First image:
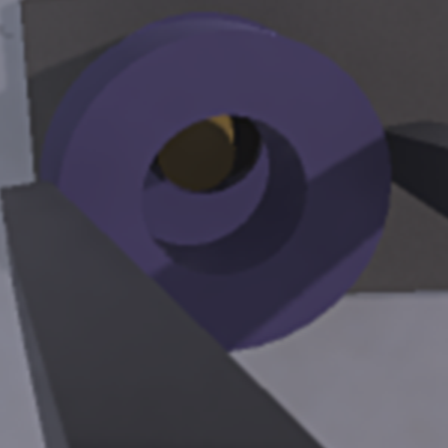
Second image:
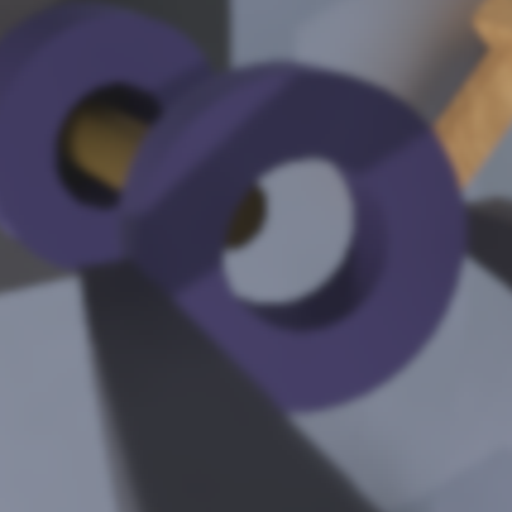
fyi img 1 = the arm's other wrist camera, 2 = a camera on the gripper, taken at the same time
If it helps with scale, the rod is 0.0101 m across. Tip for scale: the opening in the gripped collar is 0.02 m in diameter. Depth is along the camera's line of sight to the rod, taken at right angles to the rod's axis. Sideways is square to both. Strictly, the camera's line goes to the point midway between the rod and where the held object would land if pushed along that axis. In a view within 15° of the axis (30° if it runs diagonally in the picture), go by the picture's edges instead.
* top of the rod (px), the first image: (195, 154)
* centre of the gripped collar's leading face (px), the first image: (192, 172)
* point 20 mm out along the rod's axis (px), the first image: (191, 170)
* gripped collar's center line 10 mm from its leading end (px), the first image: (216, 190)
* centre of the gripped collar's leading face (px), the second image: (276, 224)
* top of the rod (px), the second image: (236, 214)
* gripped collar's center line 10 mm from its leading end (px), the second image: (300, 242)
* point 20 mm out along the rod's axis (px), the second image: (327, 265)
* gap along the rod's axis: 0.88 cm
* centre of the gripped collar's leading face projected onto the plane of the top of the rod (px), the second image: (238, 203)
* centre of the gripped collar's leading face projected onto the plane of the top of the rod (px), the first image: (194, 165)
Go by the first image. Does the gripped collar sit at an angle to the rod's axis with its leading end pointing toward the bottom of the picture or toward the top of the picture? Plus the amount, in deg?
up, 7 degrees
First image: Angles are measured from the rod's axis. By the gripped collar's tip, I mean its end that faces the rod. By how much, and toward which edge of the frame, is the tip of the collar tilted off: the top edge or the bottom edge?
7° toward the top edge
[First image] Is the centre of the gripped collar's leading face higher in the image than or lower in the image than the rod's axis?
lower
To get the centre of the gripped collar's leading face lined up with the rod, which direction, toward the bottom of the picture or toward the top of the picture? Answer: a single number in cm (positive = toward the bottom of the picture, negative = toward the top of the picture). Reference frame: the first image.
-0.15
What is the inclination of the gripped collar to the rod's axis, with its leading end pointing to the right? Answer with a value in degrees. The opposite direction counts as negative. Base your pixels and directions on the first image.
-18
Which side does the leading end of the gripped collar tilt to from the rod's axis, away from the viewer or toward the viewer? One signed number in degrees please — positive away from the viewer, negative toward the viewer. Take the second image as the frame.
19
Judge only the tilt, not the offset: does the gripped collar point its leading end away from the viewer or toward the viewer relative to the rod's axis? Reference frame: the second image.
away
